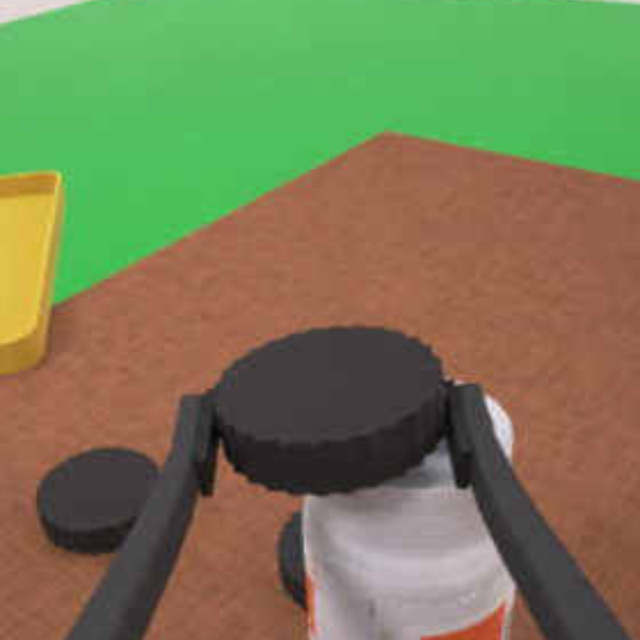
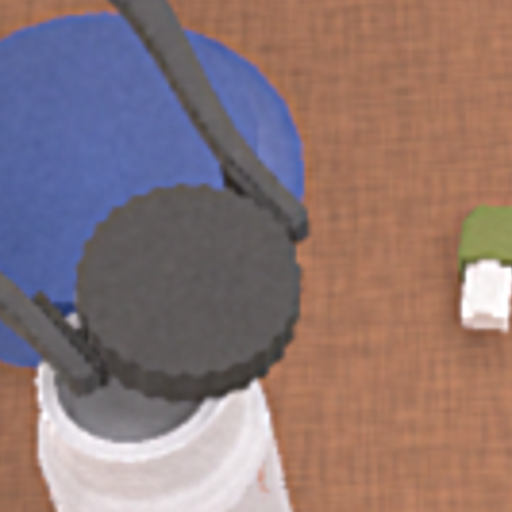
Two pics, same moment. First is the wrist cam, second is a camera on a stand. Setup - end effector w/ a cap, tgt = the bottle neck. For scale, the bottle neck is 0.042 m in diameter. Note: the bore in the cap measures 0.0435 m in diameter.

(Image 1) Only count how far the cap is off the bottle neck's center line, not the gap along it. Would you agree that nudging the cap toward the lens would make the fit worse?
Yes

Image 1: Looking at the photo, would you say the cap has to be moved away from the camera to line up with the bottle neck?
Yes

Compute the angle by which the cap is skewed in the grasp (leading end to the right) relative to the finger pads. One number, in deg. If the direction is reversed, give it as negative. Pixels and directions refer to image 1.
5.5

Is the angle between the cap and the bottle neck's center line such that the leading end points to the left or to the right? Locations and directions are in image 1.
Right

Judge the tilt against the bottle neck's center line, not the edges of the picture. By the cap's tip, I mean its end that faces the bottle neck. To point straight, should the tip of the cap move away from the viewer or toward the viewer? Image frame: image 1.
away

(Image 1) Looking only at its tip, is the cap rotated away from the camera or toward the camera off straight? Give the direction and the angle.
Toward the camera, 4.6°
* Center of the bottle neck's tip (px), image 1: [413, 426]
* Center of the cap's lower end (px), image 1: [333, 427]
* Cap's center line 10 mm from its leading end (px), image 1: [326, 386]
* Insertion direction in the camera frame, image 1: [0.07, 0.82, 0.57]
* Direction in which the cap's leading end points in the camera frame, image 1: [0.16, 0.85, 0.49]
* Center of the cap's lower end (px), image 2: [188, 306]
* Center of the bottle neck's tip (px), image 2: [135, 371]
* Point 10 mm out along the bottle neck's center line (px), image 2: [128, 348]
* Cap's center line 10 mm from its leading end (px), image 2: [188, 282]
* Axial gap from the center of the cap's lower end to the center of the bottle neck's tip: 3 mm
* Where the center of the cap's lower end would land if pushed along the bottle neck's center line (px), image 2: [190, 313]
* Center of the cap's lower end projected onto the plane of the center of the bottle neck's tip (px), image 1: [333, 439]

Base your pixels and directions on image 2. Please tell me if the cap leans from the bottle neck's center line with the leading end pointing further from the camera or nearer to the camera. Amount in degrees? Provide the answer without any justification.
2.4 degrees further

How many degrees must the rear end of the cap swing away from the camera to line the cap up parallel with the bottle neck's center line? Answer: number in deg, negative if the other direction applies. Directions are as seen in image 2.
2.4
